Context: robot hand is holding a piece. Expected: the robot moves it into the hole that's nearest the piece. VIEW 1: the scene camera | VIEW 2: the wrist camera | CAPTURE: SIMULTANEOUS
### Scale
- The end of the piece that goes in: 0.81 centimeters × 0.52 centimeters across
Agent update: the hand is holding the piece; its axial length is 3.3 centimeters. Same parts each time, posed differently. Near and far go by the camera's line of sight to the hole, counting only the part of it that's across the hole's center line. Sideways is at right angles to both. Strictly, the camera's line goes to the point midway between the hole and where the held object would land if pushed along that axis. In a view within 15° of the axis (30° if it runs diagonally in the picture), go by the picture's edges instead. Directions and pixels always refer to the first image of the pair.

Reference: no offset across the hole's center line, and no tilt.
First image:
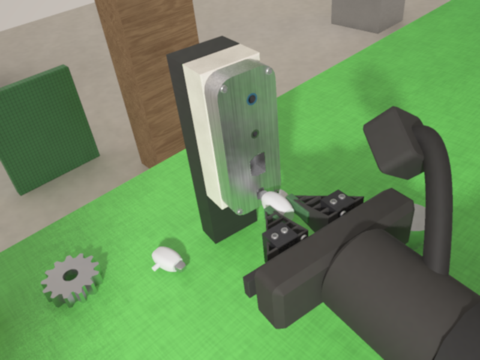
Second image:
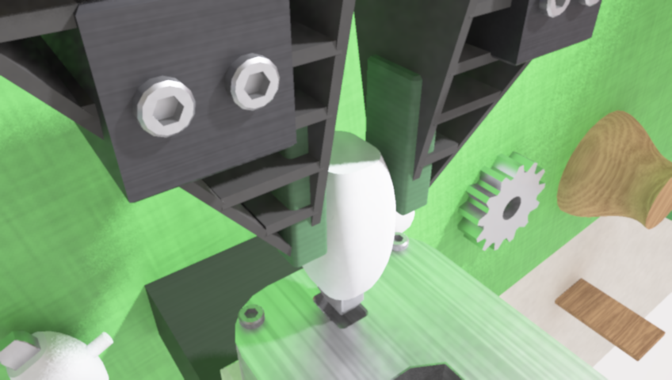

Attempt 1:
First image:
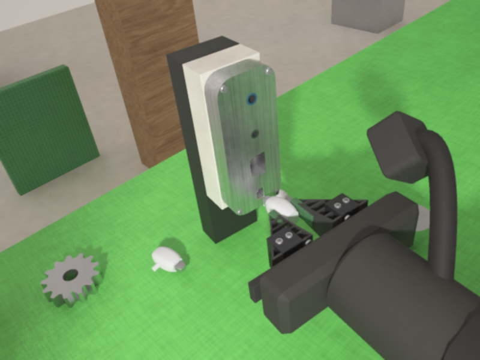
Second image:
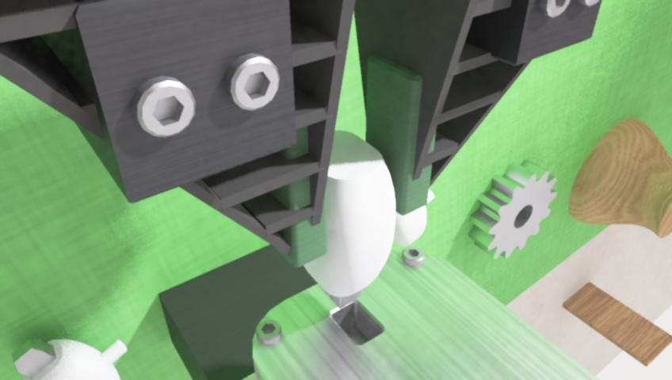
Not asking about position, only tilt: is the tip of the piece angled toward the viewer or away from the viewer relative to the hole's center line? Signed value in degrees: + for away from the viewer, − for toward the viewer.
2
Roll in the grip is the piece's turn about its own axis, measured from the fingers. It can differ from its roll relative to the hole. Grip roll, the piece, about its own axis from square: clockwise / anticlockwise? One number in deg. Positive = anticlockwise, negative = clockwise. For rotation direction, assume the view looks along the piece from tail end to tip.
0
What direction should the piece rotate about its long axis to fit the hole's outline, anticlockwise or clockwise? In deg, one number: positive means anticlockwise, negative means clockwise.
-1
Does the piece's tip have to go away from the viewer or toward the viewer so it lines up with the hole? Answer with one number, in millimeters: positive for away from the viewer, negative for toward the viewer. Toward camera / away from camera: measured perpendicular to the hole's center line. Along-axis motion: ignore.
-4.3
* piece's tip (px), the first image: (264, 199)

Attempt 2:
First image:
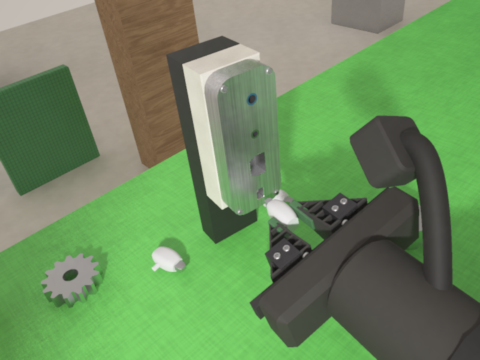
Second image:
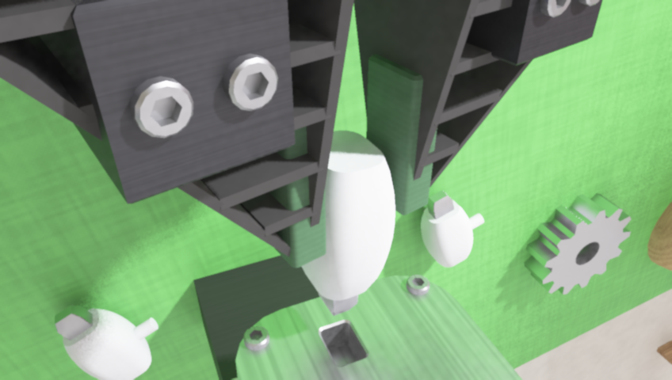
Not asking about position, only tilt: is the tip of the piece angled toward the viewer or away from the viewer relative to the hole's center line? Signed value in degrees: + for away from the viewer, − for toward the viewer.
2
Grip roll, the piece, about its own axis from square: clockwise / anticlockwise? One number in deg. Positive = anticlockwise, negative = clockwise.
-8
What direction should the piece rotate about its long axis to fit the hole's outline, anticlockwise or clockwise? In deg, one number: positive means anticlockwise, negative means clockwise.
-5
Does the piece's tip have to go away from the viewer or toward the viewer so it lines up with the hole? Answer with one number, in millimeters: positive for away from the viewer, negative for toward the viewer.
-3.0
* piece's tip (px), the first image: (266, 201)

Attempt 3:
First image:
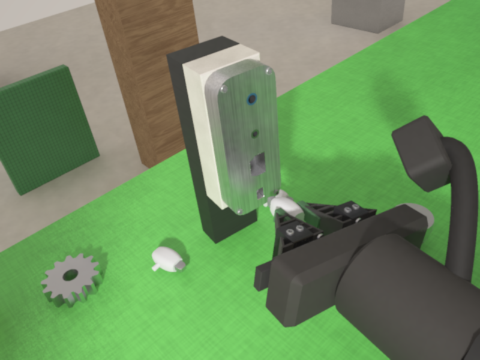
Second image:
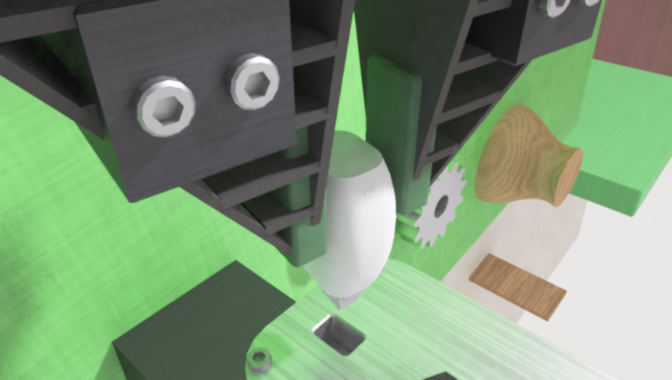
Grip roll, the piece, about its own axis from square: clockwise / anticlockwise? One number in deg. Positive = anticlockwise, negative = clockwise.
0
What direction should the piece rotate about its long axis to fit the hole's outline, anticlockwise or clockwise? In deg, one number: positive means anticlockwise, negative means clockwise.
12
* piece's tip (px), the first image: (269, 200)

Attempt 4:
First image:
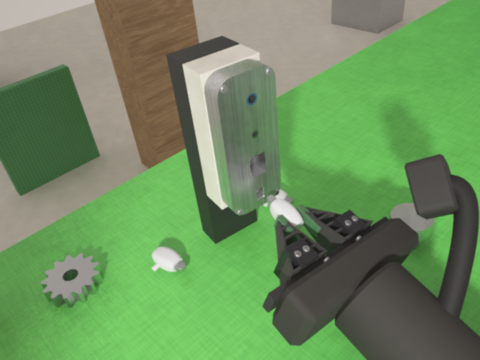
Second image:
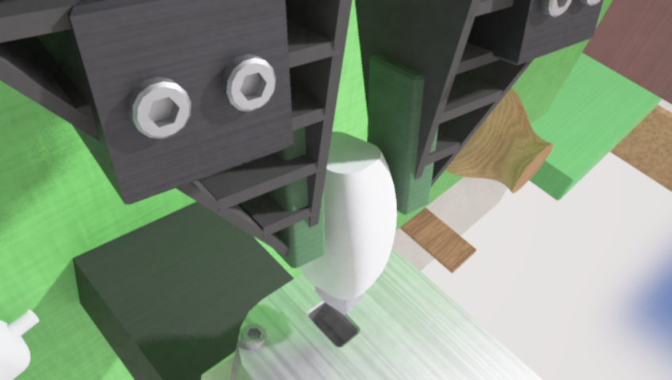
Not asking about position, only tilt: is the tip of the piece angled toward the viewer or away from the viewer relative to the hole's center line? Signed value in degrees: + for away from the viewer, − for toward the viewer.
-15
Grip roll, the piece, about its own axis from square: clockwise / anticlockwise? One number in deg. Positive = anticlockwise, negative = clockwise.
13
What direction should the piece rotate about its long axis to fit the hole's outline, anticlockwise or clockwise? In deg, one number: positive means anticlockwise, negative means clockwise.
-3
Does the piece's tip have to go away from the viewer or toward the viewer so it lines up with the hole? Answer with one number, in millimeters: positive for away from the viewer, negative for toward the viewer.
-0.7
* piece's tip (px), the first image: (268, 197)

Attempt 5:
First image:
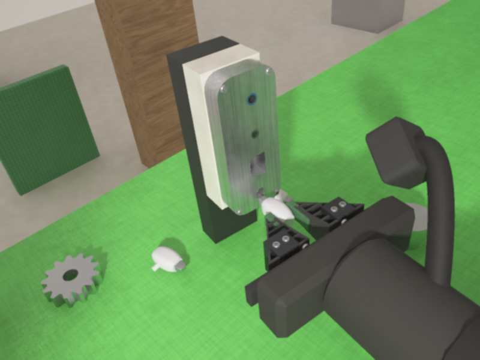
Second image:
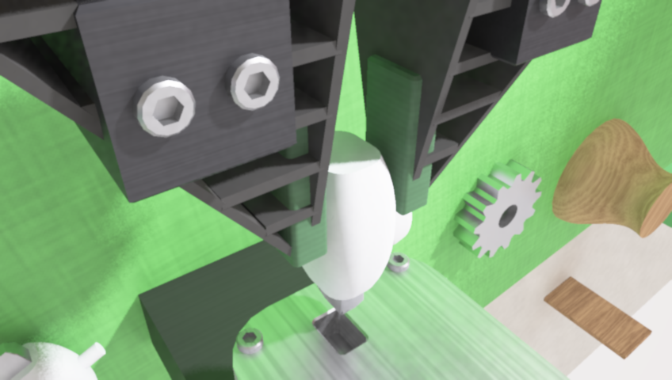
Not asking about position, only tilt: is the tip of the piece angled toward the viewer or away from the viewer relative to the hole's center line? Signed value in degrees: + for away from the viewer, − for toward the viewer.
-1
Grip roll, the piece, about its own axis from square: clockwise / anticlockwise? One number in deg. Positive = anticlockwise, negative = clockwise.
0
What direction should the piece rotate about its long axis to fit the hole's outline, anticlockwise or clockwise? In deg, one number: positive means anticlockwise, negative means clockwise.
0
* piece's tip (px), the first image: (261, 199)
